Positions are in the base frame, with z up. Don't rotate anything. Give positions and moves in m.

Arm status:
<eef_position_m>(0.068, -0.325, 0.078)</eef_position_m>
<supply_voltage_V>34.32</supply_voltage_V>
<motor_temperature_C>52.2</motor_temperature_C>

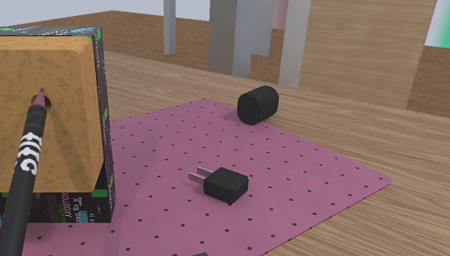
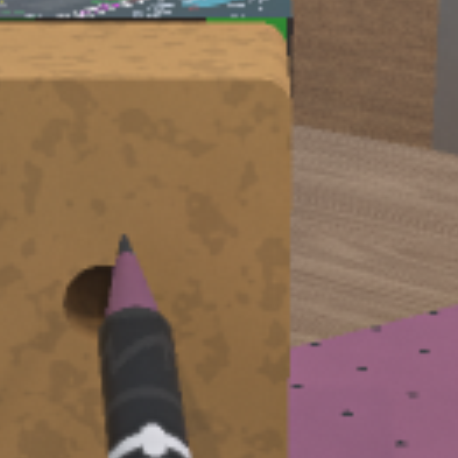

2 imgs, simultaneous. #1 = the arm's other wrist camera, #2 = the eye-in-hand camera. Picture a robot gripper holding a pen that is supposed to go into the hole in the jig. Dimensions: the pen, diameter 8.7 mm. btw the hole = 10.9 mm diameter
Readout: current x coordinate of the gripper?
0.068 m
